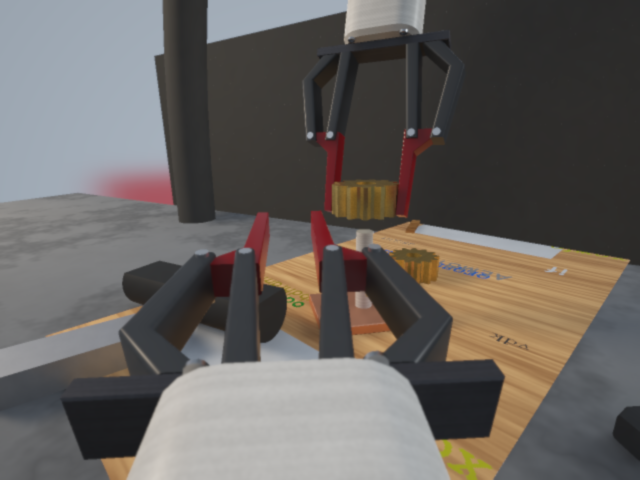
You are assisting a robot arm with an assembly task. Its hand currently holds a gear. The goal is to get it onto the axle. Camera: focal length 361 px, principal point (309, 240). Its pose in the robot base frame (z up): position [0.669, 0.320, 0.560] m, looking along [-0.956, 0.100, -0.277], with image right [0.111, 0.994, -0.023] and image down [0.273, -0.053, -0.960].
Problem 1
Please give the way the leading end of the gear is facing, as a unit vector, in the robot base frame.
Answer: [0.00, 0.00, -1.00]

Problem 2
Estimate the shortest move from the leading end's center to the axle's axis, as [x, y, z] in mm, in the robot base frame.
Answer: [0.0, 0.0, 0.0]

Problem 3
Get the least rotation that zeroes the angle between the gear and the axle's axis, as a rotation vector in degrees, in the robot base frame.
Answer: [0, 0, 0]
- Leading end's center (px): (365, 213)
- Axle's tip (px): (364, 231)
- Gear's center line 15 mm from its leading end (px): (365, 190)
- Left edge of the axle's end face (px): (356, 231)
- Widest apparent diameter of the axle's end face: 17 px
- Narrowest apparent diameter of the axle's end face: 4 px
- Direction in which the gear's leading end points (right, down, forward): [0.03, 0.96, 0.27]
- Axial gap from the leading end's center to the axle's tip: 13 mm
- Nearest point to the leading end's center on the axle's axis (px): (365, 213)
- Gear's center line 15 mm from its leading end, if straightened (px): (365, 190)
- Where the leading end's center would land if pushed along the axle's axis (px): (364, 231)
